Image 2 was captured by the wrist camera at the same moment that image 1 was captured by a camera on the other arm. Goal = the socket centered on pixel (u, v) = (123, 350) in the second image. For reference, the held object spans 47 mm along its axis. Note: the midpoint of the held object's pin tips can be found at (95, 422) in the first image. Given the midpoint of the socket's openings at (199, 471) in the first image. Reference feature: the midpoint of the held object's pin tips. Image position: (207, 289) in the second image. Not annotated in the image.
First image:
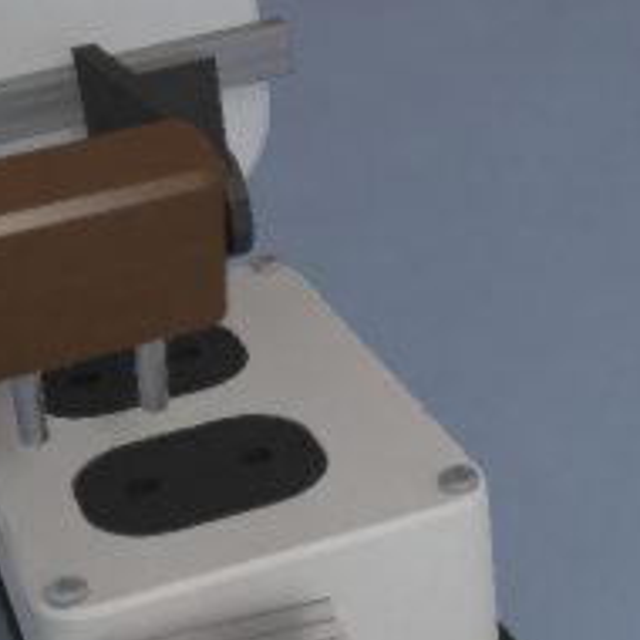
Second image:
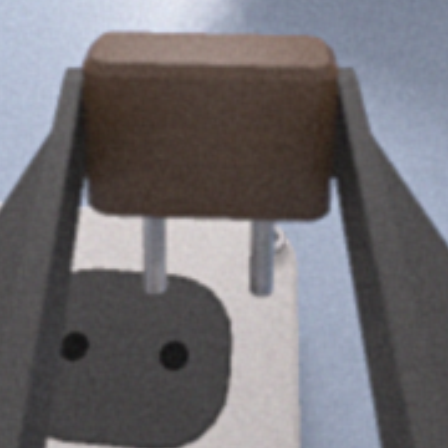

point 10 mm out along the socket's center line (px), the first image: (189, 417)
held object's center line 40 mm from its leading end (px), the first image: (70, 214)
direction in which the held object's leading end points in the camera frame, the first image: [-0.04, 0.67, 0.74]
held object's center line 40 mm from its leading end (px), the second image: (210, 87)
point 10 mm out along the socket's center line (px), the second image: (120, 322)
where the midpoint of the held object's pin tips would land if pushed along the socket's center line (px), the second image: (207, 335)
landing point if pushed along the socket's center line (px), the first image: (113, 508)
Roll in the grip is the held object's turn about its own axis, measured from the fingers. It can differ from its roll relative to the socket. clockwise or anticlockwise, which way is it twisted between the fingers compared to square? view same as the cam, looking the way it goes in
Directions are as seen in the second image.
clockwise
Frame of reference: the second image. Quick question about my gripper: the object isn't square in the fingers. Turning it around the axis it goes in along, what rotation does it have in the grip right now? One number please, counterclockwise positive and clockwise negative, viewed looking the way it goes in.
-2.6°
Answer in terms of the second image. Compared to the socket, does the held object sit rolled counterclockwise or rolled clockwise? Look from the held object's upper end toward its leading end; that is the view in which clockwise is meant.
counterclockwise
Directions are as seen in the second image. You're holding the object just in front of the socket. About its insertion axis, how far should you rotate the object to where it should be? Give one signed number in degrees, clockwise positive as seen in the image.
+2.6°
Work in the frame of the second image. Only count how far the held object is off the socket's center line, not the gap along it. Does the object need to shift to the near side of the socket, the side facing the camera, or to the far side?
near
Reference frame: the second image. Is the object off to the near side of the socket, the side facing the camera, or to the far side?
far
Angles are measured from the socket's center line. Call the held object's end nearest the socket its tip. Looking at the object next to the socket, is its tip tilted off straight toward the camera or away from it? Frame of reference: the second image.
Its tip is tilted off toward the camera.
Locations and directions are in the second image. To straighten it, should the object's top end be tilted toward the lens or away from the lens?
Toward the lens, 18.4 degrees.
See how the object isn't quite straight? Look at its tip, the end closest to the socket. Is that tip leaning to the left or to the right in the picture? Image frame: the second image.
Left
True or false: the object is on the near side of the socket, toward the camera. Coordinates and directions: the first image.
True
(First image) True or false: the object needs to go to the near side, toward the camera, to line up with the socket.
False
